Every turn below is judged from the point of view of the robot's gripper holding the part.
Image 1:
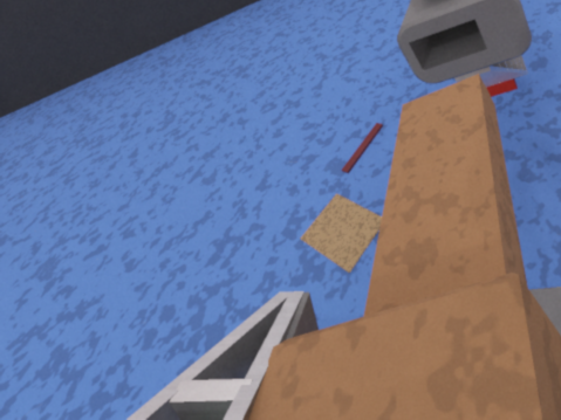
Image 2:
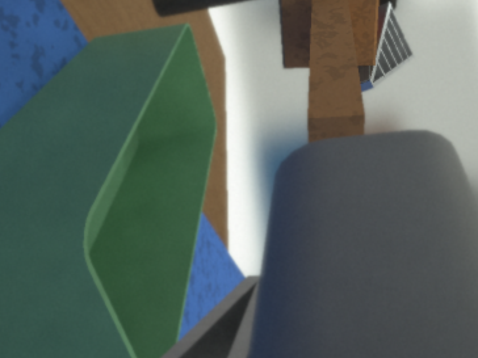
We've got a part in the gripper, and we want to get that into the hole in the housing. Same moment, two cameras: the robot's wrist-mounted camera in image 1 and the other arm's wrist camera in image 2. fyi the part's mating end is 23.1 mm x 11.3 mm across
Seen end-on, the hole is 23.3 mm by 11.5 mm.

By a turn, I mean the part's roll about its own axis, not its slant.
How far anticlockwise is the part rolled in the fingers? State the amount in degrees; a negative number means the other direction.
26
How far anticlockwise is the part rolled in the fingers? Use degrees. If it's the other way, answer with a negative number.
26
